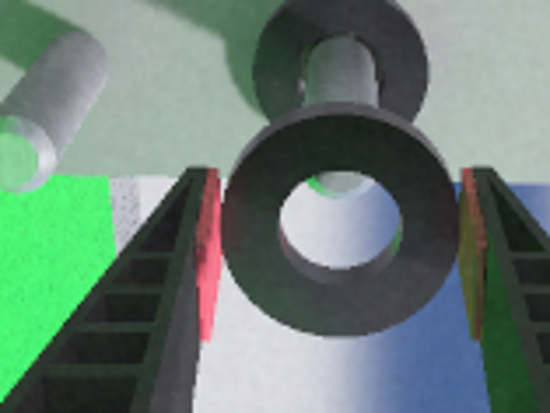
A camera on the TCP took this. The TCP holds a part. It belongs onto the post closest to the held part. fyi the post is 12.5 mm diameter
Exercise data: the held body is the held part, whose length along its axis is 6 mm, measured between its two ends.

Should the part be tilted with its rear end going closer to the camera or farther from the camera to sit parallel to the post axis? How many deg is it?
Farther, 2.1 degrees
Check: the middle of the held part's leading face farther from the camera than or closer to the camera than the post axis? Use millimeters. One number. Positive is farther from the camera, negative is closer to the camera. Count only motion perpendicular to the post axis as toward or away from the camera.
0.8
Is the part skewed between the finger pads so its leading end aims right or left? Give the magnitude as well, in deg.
0.0 degrees
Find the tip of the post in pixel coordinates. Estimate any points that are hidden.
(340, 166)
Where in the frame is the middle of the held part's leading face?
(339, 212)
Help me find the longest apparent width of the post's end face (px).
57 px
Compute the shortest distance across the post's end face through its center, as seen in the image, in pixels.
53 px
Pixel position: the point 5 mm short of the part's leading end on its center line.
(340, 226)
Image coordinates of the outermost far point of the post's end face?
(340, 192)
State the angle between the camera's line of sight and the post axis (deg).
21.8 degrees
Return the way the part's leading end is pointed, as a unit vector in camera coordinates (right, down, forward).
[0.00, -0.30, 0.95]
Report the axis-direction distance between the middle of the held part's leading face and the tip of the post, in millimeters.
15.4 mm
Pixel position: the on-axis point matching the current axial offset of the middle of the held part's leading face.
(339, 207)
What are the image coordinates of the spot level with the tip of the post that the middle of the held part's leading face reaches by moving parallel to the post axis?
(340, 170)
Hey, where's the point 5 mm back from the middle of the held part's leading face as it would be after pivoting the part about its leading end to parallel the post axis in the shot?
(339, 228)
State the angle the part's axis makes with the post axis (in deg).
2.1 degrees
